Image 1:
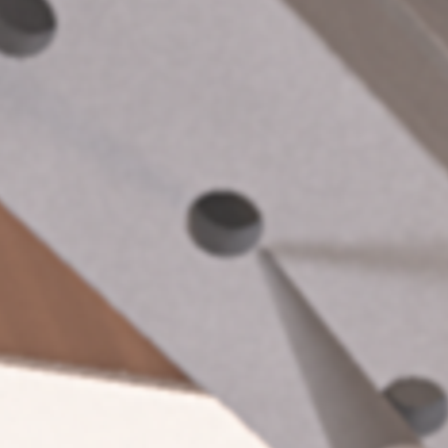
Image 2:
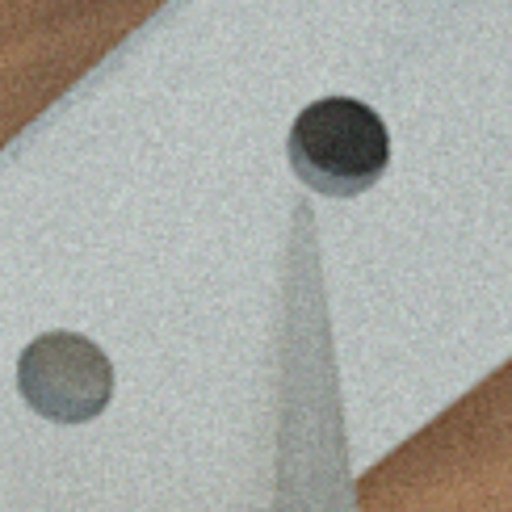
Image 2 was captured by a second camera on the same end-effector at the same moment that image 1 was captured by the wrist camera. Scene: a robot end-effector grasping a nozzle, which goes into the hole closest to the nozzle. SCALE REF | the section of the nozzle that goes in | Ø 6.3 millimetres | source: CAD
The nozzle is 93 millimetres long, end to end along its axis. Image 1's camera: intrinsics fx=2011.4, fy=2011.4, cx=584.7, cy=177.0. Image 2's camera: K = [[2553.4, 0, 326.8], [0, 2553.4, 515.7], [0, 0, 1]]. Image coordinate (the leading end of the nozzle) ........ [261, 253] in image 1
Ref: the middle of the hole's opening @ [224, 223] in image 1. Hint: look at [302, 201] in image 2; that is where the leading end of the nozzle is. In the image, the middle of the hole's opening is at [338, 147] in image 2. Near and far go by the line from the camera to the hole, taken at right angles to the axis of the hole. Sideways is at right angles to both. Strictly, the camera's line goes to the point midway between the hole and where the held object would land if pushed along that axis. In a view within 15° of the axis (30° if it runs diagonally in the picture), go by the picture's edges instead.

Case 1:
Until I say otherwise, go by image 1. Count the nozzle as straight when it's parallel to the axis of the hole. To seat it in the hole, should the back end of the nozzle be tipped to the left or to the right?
left
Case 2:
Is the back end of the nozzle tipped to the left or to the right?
right
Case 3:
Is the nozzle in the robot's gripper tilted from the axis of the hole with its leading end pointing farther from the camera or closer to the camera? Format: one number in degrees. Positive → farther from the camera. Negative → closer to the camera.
12
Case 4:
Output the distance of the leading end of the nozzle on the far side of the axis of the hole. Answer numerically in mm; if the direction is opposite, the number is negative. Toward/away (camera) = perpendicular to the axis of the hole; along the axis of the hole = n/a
1.2
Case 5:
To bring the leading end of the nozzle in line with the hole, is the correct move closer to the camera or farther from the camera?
closer
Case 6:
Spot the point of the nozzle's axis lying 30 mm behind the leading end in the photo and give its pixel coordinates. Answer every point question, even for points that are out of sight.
[341, 392]
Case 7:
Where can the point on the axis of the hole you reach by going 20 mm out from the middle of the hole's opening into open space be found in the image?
[189, 343]
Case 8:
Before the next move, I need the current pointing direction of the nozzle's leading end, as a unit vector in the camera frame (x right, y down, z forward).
[-0.34, -0.30, 0.89]
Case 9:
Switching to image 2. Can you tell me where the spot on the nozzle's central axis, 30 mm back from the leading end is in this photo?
[314, 497]
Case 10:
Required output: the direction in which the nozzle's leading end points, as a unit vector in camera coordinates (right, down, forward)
[-0.03, -0.64, 0.77]
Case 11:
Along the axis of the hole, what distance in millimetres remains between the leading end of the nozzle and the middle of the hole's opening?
1.3 mm
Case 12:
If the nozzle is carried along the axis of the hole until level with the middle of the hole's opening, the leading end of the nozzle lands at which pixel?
[304, 196]
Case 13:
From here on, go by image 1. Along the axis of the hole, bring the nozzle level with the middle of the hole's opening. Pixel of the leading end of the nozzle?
[263, 247]
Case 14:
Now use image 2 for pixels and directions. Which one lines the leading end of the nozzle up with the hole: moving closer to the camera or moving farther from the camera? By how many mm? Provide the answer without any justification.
closer, 3.9 mm
